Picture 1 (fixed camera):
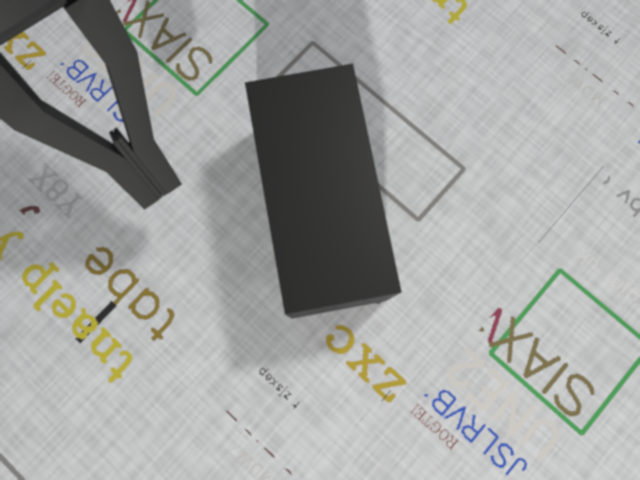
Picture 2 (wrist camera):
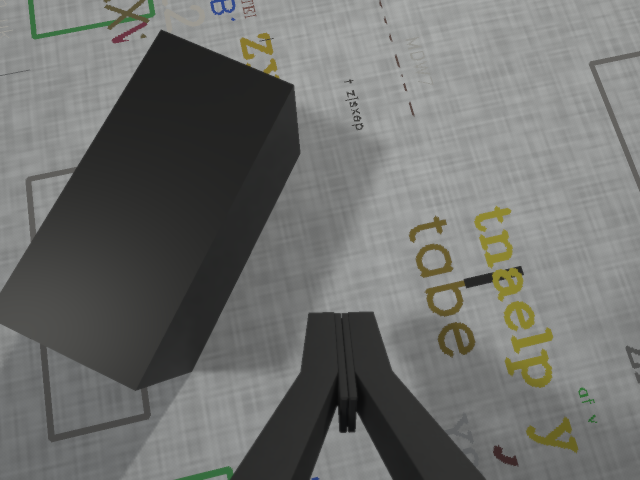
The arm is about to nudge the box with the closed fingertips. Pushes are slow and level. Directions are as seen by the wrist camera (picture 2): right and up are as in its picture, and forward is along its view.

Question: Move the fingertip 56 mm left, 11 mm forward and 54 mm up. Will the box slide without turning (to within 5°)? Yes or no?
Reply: No
